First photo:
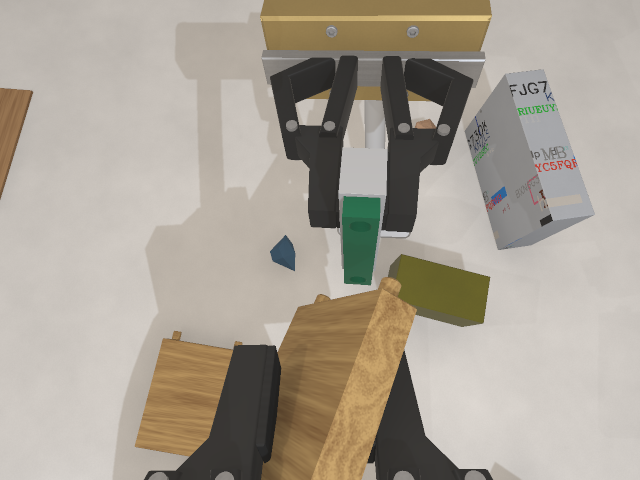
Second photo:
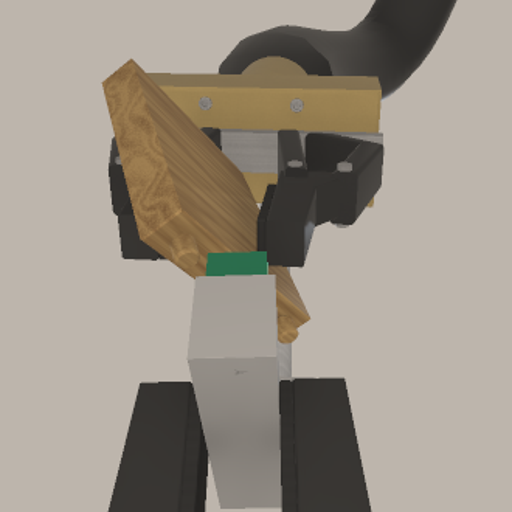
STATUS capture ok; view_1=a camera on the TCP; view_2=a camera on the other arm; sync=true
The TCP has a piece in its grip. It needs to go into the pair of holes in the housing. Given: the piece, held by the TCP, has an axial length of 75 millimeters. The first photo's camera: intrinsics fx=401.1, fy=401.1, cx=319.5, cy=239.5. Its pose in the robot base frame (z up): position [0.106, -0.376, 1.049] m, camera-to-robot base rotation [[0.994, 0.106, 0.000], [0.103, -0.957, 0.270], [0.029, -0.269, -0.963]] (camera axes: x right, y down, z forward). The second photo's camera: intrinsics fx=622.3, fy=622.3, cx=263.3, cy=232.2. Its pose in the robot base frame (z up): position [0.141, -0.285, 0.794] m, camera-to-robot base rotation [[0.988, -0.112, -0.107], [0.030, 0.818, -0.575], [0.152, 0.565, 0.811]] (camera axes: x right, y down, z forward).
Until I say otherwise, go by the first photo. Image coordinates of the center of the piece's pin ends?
[353, 290]
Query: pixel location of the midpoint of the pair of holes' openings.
[358, 256]
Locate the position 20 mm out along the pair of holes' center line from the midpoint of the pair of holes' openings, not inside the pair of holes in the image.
[355, 313]
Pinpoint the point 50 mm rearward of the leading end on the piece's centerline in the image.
[287, 452]
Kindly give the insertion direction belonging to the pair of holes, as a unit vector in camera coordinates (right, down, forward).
[0.10, -0.89, 0.44]
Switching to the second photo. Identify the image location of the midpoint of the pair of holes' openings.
[246, 340]
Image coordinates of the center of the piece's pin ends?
[243, 303]
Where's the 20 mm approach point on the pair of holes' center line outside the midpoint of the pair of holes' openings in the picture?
[247, 270]
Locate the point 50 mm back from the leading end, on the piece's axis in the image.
[195, 176]
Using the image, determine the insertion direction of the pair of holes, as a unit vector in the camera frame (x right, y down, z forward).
[0.00, 0.70, -0.72]
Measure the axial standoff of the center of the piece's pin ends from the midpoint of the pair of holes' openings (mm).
13.8 mm
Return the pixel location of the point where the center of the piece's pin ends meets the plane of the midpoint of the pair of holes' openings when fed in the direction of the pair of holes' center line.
[242, 352]
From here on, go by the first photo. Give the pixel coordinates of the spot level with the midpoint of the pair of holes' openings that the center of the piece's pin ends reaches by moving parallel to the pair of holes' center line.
[355, 251]
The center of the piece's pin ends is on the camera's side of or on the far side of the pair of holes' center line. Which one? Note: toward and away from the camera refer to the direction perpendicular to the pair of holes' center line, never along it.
camera's side
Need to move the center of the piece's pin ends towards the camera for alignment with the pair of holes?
no
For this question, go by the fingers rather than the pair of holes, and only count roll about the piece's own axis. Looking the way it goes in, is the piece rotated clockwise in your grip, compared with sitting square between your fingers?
Yes
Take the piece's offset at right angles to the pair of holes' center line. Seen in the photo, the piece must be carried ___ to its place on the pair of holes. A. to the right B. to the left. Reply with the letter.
A
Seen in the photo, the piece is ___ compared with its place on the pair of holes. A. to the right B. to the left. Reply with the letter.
B
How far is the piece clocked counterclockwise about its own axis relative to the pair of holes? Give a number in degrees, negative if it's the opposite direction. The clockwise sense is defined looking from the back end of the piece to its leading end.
-31
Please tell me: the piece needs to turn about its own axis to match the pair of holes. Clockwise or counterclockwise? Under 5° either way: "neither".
counterclockwise
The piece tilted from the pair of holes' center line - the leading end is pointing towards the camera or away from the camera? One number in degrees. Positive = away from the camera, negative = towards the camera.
0
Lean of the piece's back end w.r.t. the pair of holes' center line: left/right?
left
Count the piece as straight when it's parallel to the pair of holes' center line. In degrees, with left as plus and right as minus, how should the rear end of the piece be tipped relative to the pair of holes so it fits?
-17°
